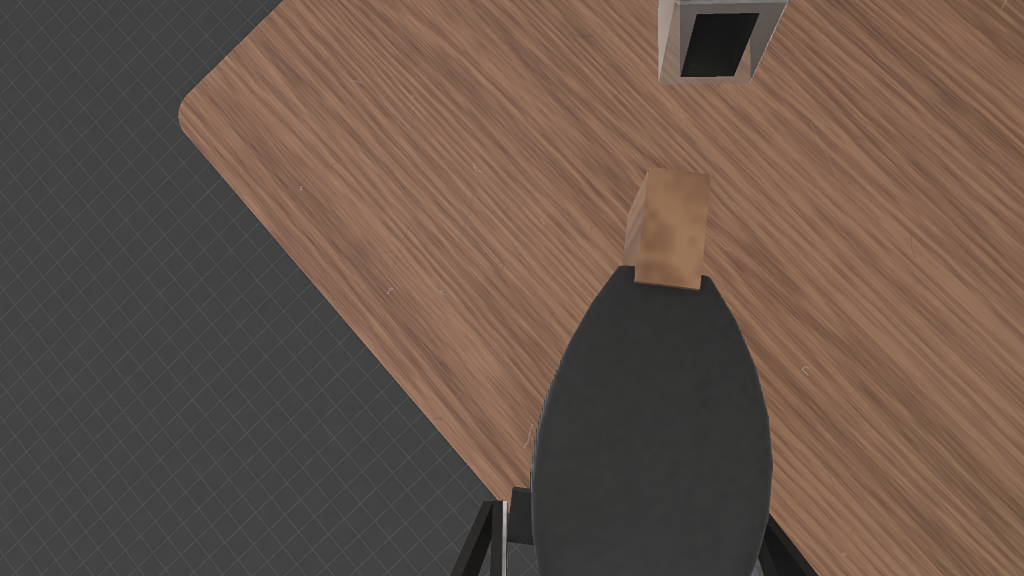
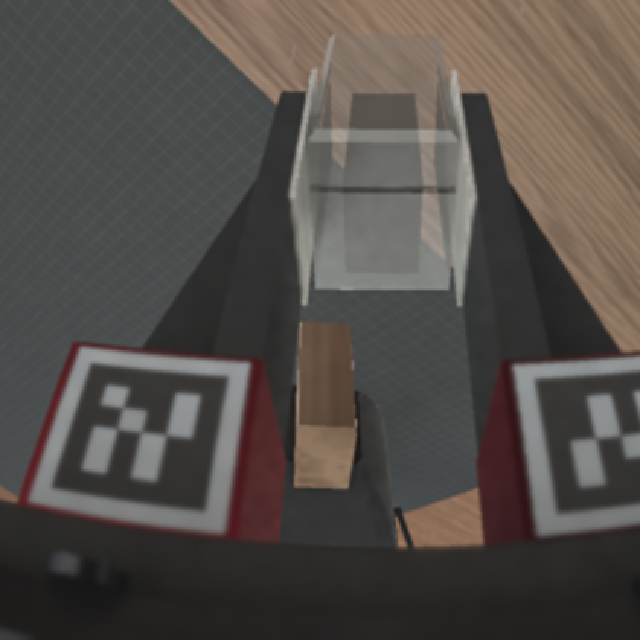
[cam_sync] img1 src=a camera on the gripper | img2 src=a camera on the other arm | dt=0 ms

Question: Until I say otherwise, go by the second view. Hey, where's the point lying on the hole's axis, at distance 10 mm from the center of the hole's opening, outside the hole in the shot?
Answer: x=382, y=266

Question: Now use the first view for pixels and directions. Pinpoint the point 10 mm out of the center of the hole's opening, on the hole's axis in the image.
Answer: x=717, y=100

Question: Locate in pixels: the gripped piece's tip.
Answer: x=666, y=192

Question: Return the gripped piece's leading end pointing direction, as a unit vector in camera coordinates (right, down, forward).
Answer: [0.13, -0.98, 0.16]

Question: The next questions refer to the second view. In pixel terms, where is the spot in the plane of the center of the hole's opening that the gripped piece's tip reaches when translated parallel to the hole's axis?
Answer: x=317, y=244

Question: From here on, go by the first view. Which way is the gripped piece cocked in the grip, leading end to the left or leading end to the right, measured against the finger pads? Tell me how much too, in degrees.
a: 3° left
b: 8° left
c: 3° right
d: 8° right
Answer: d

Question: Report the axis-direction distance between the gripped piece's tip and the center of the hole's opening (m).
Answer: 0.0289

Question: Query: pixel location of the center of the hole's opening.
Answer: x=716, y=47

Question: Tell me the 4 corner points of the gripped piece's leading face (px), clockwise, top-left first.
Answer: x=649, y=166, x=709, y=174, x=680, y=214, x=630, y=207

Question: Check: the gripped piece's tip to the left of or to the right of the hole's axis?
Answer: Left

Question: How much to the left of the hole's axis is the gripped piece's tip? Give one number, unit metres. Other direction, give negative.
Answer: 0.0088

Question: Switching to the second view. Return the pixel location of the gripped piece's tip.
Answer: x=326, y=371

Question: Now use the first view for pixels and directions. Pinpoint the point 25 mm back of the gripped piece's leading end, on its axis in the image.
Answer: x=650, y=337

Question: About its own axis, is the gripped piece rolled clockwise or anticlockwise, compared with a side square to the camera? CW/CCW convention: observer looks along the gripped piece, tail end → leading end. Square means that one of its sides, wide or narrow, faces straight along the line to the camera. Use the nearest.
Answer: Clockwise

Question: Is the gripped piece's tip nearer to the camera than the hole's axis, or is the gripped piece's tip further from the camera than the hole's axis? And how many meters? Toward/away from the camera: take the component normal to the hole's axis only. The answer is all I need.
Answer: 0.0080 m nearer

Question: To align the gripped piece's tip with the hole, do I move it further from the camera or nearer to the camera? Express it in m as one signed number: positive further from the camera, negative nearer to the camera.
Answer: 0.0080

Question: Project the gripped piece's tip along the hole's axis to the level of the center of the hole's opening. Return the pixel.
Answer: x=665, y=31

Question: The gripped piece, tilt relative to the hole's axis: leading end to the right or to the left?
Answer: Right

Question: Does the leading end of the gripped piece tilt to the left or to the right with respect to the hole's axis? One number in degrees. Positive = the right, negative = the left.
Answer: 6

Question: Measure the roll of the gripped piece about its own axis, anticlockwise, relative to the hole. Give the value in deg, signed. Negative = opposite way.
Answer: -4

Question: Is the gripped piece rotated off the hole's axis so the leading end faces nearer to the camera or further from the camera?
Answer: Further

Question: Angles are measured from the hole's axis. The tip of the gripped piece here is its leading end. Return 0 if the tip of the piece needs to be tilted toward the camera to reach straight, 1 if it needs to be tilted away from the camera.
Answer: 0

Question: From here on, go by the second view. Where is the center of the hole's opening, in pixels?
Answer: x=382, y=218

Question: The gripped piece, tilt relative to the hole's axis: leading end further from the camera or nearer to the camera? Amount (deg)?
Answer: 1° further
